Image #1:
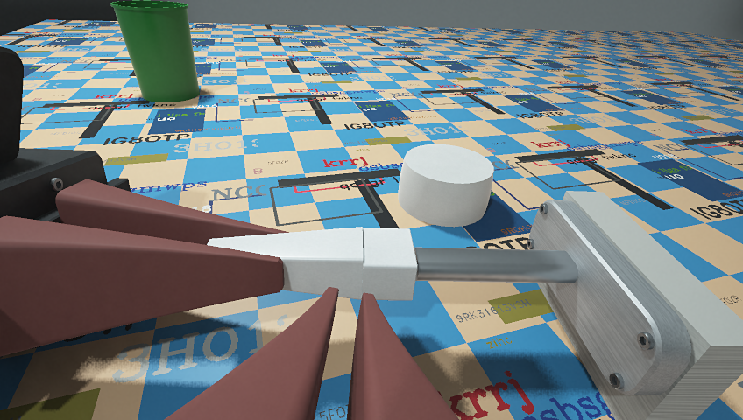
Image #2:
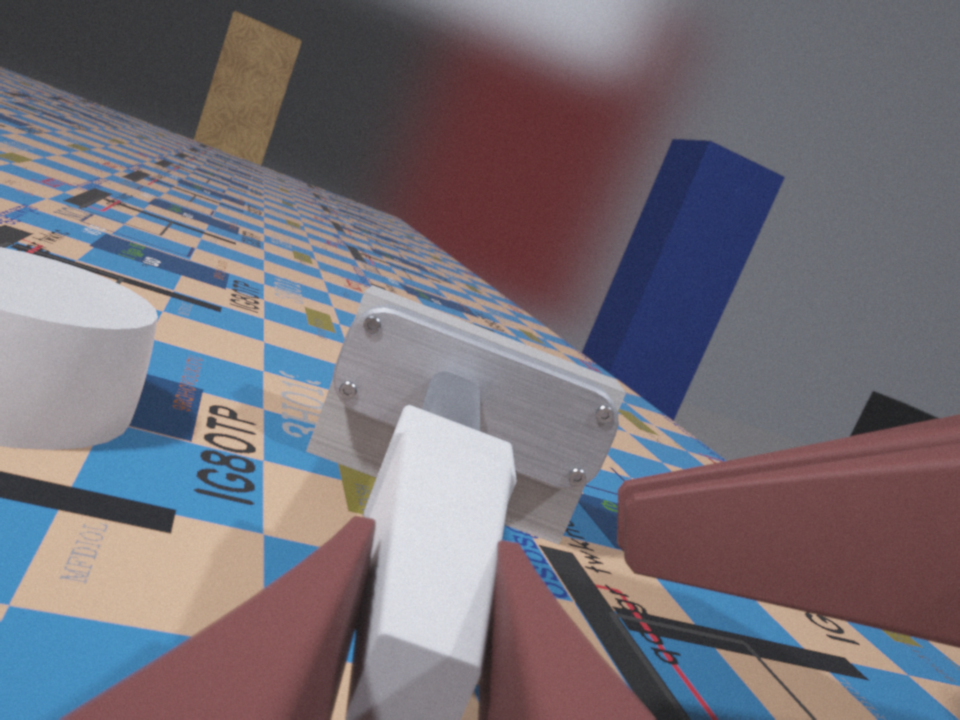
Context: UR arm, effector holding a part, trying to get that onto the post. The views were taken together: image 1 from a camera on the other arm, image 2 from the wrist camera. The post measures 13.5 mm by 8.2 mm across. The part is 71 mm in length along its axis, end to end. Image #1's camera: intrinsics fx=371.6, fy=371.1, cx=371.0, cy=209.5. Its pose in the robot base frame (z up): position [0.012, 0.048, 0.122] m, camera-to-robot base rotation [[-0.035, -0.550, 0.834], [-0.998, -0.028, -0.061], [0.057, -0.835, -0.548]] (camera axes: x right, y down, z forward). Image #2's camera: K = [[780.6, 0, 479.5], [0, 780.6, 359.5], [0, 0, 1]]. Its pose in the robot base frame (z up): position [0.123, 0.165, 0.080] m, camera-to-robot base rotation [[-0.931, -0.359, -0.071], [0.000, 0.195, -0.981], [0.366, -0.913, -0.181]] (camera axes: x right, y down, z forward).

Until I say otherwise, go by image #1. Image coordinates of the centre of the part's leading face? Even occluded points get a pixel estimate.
(411, 263)
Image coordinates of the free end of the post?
(415, 263)
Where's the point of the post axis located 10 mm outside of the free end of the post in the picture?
(387, 263)
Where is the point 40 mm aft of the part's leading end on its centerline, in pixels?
(298, 261)
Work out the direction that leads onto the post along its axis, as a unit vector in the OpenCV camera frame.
[1.00, 0.03, 0.06]
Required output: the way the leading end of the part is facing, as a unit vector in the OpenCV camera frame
[1.00, 0.03, 0.06]
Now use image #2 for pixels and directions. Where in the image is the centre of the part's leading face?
(444, 462)
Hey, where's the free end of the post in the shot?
(444, 460)
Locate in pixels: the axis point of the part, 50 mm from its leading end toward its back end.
(426, 592)
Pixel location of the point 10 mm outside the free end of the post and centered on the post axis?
(442, 478)
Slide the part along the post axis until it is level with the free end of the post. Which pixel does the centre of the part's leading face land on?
(444, 460)
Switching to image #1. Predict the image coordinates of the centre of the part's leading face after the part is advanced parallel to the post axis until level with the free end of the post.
(415, 263)
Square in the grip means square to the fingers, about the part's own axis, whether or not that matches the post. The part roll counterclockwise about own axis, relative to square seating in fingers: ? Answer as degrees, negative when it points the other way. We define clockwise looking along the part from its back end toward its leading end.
-11.2
